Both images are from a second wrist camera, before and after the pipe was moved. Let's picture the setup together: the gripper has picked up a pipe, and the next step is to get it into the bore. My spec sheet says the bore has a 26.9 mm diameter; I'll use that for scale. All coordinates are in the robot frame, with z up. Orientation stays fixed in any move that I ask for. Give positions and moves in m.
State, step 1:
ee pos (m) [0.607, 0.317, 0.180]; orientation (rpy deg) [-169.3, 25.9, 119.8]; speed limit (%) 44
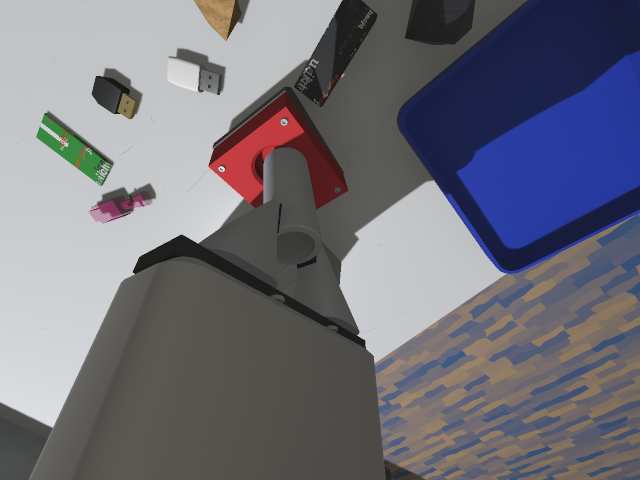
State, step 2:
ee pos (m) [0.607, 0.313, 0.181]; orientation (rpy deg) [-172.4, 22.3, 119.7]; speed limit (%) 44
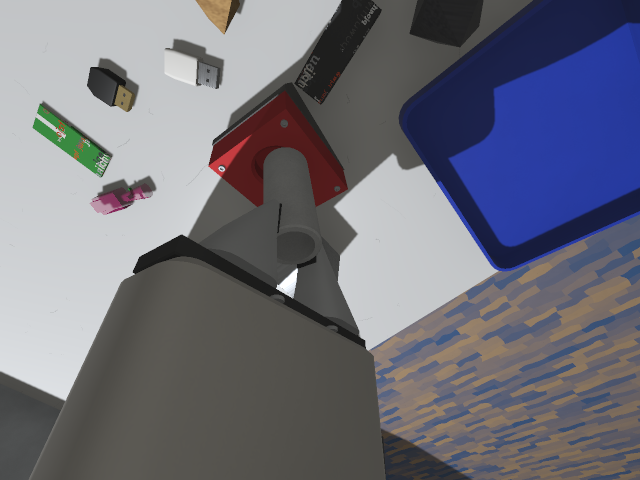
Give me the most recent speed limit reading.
44%
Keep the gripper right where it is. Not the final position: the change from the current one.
[0.000, 0.000, 0.000]
